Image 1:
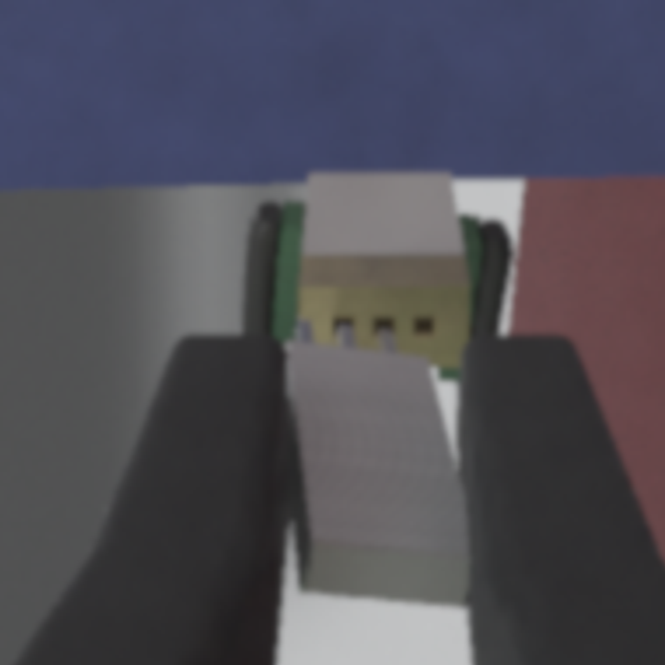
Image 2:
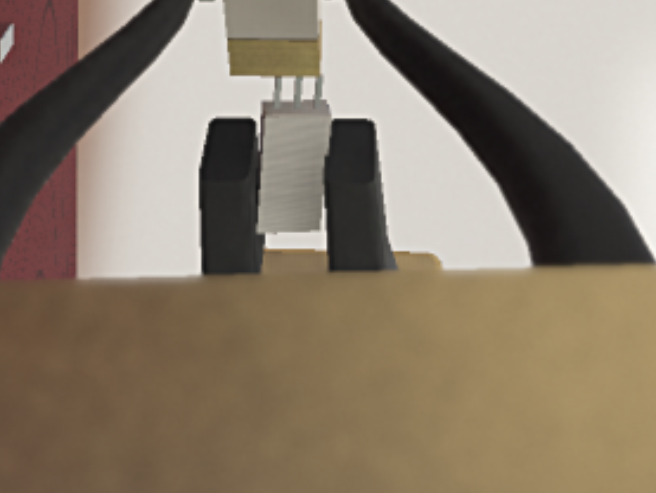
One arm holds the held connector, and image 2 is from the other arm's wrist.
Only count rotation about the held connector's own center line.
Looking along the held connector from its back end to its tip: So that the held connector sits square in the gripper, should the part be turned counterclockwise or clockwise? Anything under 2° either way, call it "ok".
Counterclockwise
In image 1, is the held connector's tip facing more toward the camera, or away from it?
Away
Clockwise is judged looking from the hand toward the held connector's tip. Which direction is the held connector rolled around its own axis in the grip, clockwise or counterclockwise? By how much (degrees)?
Clockwise, 12°
